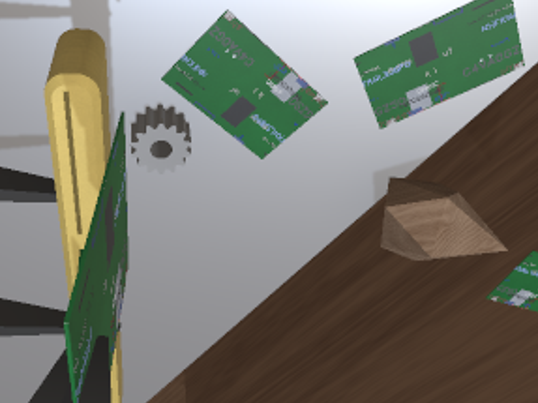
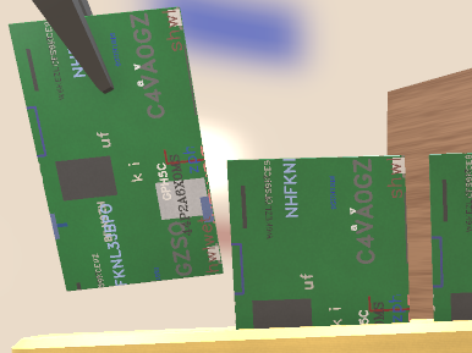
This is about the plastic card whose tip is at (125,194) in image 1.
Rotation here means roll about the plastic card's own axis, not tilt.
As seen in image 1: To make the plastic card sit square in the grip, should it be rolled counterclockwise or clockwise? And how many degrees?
0 deg
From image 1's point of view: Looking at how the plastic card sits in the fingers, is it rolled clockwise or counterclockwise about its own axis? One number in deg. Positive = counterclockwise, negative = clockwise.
0
